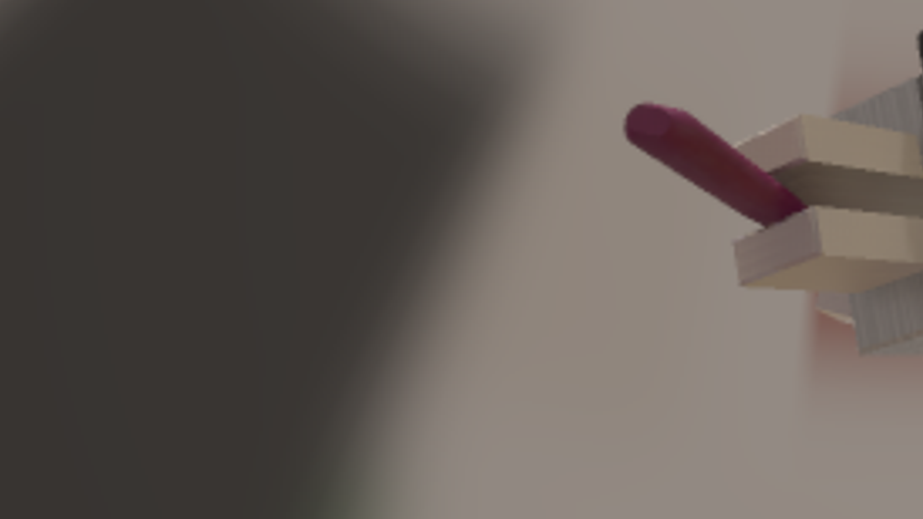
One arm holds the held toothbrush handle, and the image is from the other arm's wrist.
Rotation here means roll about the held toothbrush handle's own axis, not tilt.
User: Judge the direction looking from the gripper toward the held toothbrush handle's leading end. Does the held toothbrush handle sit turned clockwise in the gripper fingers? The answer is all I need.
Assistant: No
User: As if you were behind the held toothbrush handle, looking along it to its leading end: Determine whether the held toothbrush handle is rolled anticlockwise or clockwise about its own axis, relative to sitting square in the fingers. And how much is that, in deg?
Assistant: Anticlockwise, 25°
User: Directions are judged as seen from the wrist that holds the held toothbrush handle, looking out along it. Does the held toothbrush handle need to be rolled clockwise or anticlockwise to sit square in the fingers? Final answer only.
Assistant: Clockwise
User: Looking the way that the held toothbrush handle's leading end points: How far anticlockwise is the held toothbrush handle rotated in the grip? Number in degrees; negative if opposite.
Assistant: 25
